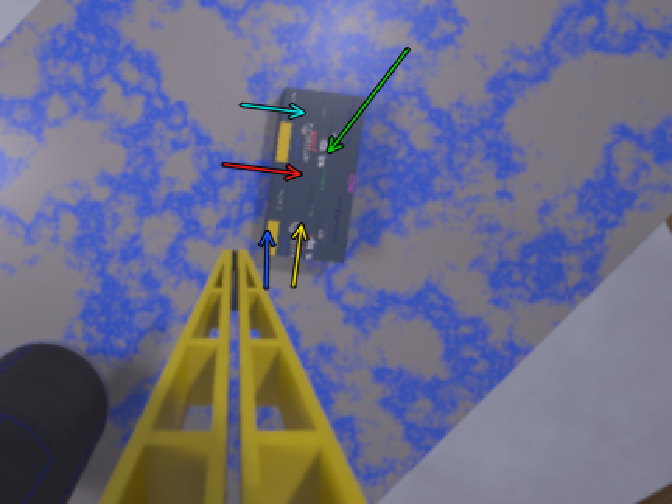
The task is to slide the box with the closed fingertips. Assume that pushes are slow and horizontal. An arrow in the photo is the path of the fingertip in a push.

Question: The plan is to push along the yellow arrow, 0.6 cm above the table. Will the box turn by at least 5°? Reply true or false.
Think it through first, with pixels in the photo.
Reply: The push goes from (293, 286) to (301, 225).
In the photo, it goes mostly up.
The center of mass is at (310, 175).
The push's line passes through the center of mass.
Pushing up, through the center of mass, slides it with almost no turn.
Answer: false
